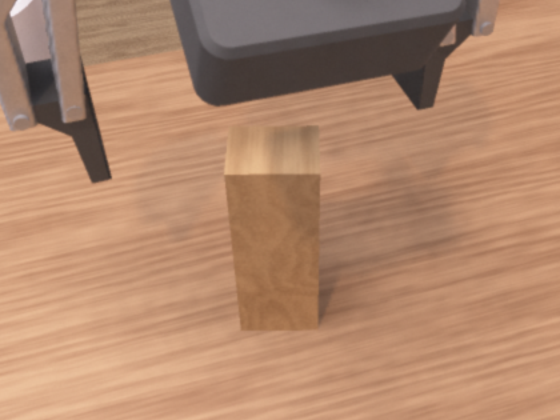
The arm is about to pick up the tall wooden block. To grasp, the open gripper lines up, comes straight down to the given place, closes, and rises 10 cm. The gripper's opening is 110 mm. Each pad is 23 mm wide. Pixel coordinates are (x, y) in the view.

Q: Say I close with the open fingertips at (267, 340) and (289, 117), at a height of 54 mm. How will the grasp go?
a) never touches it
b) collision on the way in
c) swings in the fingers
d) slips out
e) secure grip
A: e
